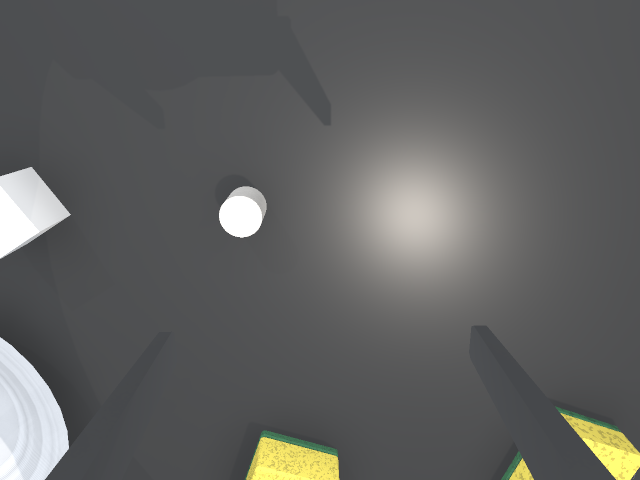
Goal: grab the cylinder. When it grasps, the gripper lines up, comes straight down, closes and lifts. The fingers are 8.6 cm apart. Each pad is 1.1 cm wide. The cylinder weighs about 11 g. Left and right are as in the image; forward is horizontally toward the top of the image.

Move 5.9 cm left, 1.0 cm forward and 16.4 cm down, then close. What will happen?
A finger catches its edge, and pushes it aside.

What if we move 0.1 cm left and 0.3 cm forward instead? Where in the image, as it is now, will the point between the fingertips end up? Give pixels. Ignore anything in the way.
[320, 334]

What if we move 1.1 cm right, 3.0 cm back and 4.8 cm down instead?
[348, 345]
